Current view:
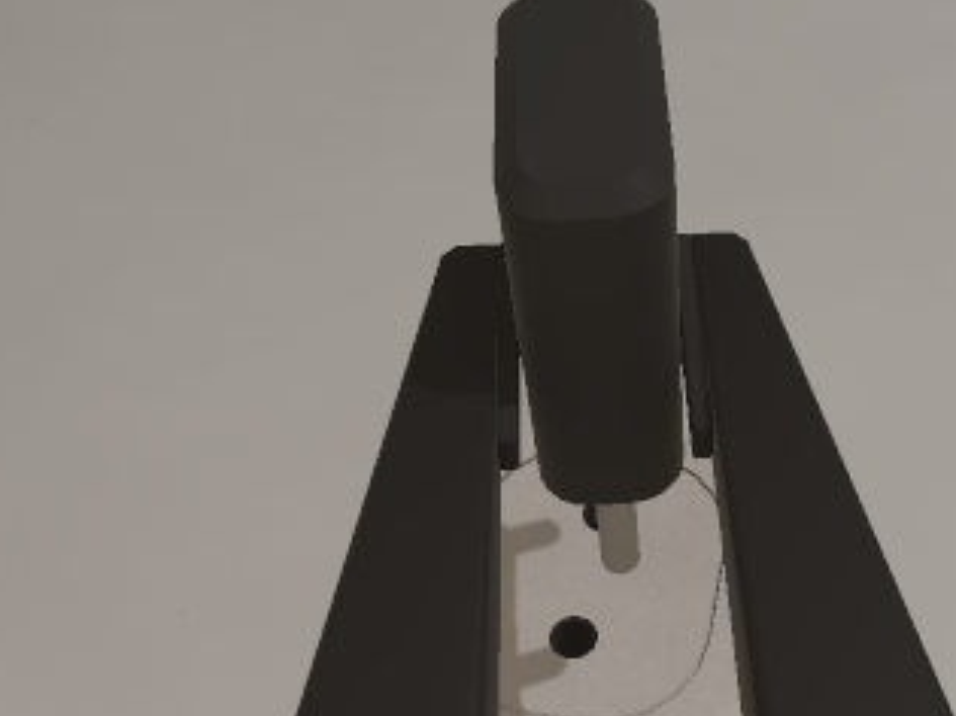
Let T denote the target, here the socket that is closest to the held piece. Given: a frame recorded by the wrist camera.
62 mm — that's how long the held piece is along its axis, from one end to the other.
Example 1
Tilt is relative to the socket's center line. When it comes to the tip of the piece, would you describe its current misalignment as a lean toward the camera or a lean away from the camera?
Away
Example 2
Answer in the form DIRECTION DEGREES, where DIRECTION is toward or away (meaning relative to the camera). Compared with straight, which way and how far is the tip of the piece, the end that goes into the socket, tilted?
away 2
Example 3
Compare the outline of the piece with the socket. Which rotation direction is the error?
Counterclockwise
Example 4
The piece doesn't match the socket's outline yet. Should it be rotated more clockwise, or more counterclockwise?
It should be rotated more clockwise.
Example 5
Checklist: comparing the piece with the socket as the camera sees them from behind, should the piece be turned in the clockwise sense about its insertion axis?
Yes
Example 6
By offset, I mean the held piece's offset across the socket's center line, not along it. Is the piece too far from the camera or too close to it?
Too close to the camera, by 0.8 mm.
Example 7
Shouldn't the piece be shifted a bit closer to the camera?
No
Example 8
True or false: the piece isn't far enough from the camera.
True
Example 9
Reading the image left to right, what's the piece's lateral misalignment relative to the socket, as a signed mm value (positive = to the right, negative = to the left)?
+3.9 mm
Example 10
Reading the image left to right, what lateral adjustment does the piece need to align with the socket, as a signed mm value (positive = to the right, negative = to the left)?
-3.9 mm
